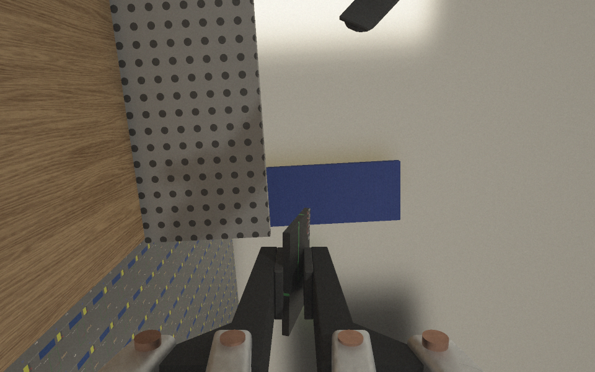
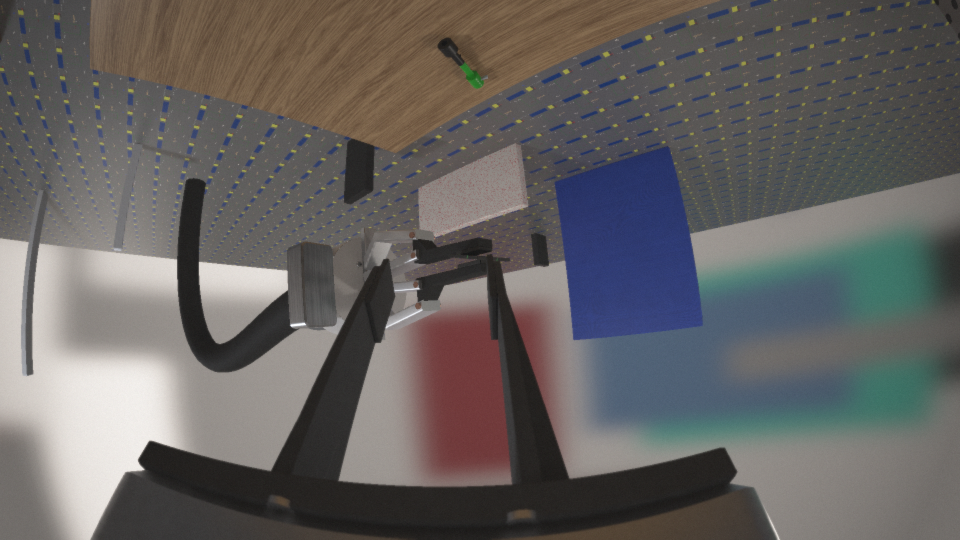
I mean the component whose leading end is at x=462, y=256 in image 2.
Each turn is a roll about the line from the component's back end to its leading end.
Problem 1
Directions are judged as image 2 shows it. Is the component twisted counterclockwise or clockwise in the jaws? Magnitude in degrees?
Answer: clockwise, 15 degrees
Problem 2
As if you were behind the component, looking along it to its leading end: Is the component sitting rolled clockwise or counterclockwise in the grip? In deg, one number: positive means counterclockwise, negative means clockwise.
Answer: 15
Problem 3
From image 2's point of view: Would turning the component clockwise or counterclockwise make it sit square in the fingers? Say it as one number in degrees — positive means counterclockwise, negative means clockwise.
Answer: 15
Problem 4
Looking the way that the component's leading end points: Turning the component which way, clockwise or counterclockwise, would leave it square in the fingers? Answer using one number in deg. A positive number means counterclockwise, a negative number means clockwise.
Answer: -15
